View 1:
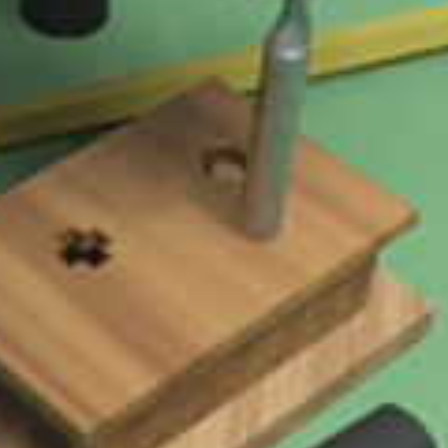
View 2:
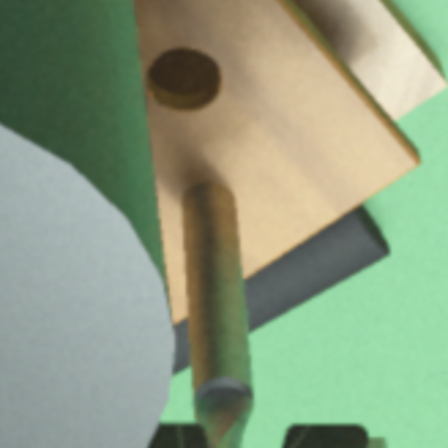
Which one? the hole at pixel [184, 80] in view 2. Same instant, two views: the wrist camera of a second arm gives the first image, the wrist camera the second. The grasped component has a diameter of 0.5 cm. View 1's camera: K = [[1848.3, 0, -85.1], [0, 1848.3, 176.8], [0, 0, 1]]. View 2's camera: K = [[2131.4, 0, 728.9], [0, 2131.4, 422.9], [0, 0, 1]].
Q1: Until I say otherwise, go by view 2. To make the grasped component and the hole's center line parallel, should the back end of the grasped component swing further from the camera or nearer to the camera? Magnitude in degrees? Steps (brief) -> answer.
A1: If it were straight, the grasped component would be seen about 33° from end-on
It's seen about 36° from end-on
Its back end leans 36 - 33 = 3° further from the camera, so its leading end points nearer to the camera
So: nearer, 3°

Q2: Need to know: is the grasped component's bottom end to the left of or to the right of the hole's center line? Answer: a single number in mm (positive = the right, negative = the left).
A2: 1.0

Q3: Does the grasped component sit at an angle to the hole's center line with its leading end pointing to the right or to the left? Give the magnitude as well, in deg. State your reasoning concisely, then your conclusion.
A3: Leading end at [208, 201]
30 mm back along its center line: [224, 414]
If it were straight, that would be at [230, 399]
The difference has a component of 6.6 px to the left
At about 12.53 px/mm, that's 6.6 / 12.53 = 0.5 mm
Its back end leans asin(0.5 / 30) = 1° that way, so its leading end points to the right
So: right, 1°

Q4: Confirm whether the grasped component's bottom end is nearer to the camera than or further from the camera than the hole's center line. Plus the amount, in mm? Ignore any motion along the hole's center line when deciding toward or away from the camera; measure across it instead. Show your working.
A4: View 2: leading end at [208, 201], hole at [184, 80]
View 1: leading end at [258, 229], hole at [225, 161]
Let g be the gap along the axis, d the offset away from view 2's camera, and s the offset to the right in view 2
s ≈ 1.0 mm
In view 2 it looks 11.1 mm out along the axis: 0.49 g + 0.87 d = 11.1
In view 1 it looks -7.3 mm out along the axis: 0.76 g - 0.61 d + 0.2 s = -7.3
Solving: g = 0.3 mm, d = 12.6 mm
So: further, 12.6 mm
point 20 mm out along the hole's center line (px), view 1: [244, 28]
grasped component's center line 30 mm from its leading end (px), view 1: [290, 29]
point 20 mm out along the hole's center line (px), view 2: [196, 203]
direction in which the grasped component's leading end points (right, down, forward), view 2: [-0.22, -0.66, 0.72]
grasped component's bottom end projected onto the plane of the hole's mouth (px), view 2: [208, 199]
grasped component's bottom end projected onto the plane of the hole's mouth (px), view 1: [258, 231]

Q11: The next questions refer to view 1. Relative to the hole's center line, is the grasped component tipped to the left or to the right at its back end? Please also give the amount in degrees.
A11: 0°

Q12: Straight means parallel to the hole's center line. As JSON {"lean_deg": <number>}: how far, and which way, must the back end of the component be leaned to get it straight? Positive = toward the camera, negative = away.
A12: {"lean_deg": -3}
